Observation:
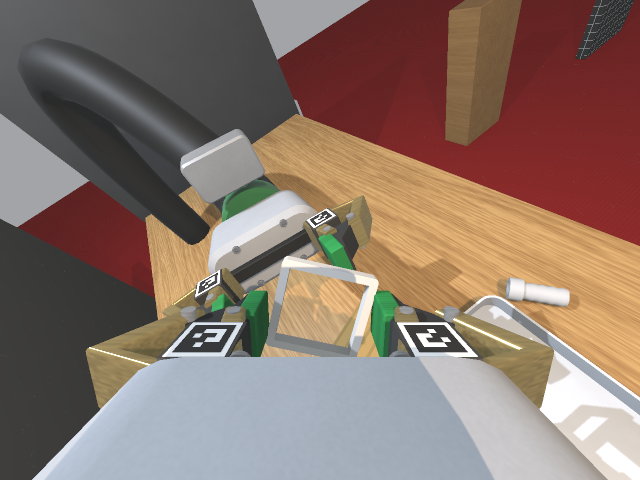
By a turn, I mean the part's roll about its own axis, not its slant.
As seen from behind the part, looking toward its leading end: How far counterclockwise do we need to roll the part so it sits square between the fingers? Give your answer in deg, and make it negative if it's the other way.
+13
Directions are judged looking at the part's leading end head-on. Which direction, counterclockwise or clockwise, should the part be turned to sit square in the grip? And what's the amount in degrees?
Clockwise, 13°
